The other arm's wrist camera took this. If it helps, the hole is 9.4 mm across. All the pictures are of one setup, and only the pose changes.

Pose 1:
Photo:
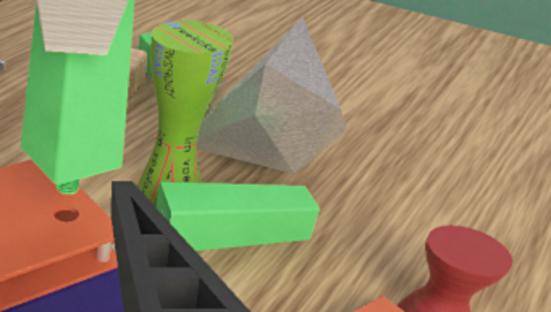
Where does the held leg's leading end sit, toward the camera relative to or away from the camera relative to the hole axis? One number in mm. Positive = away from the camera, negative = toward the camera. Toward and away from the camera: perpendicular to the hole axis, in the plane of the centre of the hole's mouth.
-5.0
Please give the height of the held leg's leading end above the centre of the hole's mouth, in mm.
15.0 mm

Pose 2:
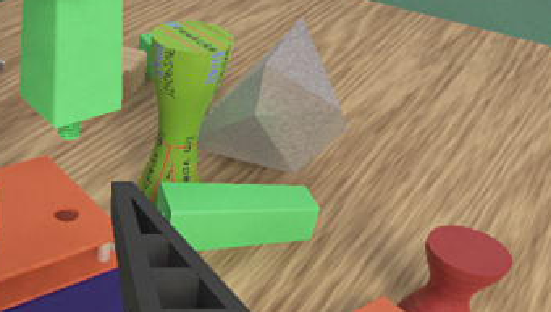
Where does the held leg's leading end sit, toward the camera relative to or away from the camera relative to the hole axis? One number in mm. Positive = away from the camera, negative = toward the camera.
6.1
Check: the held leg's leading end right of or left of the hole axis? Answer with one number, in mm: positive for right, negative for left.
-0.2
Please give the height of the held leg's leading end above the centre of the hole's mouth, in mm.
30.1 mm

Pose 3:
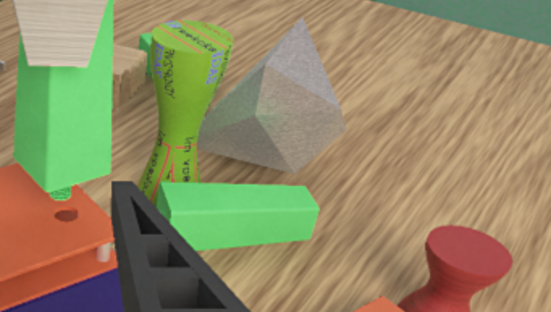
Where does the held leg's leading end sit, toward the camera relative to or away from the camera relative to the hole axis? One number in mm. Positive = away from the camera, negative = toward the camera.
1.2
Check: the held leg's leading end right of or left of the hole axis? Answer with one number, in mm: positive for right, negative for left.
-2.4
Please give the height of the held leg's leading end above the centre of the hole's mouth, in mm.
7.7 mm

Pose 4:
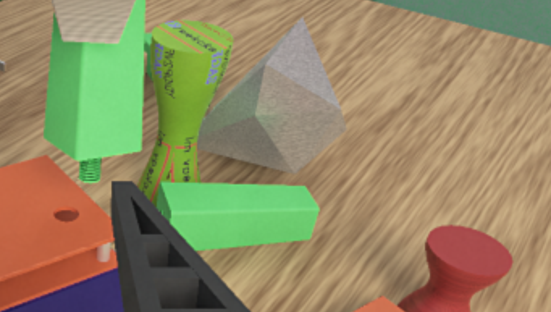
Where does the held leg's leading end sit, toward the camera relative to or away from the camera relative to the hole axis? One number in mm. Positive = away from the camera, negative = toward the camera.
2.5
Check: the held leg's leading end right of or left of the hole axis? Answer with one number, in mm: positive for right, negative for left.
7.7
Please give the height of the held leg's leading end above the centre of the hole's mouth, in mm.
14.2 mm

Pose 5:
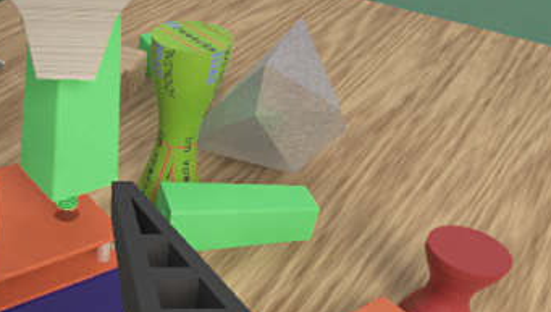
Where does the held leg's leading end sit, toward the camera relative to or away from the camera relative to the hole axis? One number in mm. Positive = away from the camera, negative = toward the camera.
0.0
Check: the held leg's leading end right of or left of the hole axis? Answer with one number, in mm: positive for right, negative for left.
0.0
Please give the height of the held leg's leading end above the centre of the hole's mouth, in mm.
4.6 mm

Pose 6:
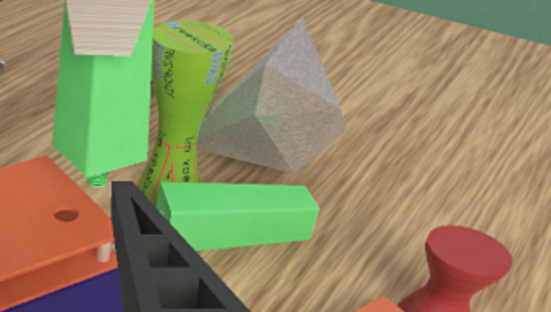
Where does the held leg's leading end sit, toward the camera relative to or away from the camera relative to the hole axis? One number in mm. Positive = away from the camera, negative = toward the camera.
12.0
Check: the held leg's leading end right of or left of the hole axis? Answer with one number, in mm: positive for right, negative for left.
10.5
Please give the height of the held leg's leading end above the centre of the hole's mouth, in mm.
6.6 mm

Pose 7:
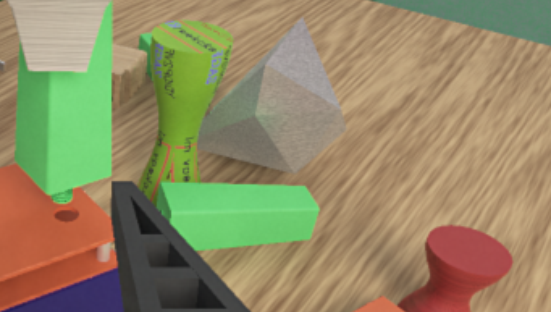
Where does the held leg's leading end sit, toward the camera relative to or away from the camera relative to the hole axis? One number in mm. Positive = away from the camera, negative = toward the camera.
2.0
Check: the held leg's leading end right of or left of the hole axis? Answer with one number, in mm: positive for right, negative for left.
-1.9
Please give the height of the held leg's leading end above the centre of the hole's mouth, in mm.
5.7 mm

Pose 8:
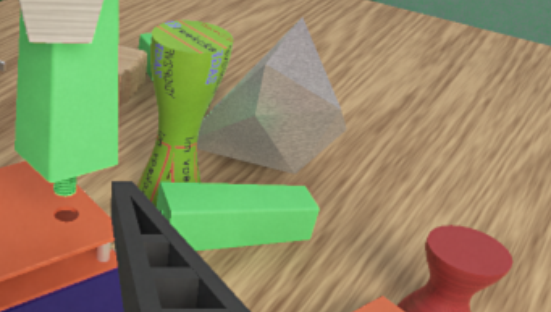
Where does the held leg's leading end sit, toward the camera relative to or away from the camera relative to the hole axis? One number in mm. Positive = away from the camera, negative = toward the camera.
-9.1
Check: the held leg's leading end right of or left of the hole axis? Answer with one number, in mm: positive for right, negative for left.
-0.8
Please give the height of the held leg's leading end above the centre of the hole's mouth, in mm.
16.9 mm
